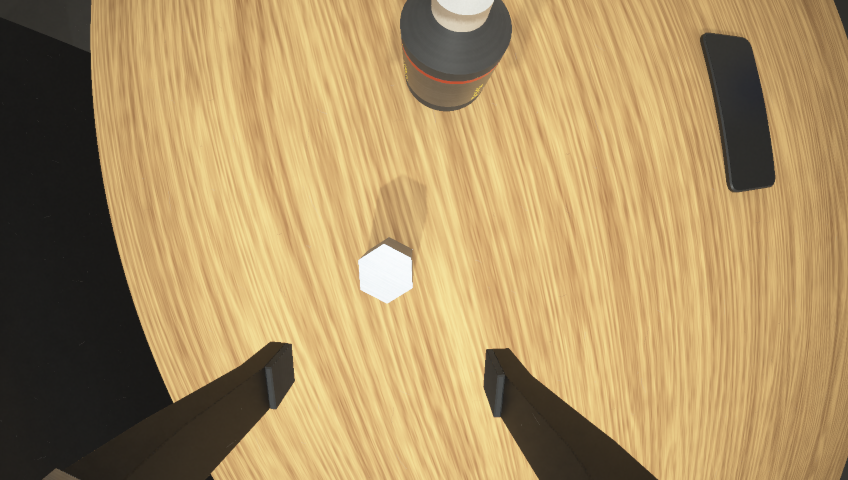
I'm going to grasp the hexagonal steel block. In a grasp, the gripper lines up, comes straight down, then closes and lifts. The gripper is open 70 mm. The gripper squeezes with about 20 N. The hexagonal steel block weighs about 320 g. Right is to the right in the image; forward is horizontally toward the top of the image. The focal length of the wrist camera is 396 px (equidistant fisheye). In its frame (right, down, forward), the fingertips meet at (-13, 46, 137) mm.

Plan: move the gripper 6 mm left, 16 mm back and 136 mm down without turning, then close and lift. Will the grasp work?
No

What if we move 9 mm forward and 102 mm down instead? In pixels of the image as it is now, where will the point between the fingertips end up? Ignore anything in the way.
(399, 283)

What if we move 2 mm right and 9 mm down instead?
(395, 357)

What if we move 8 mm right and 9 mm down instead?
(410, 358)

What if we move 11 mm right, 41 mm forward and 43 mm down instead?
(418, 241)
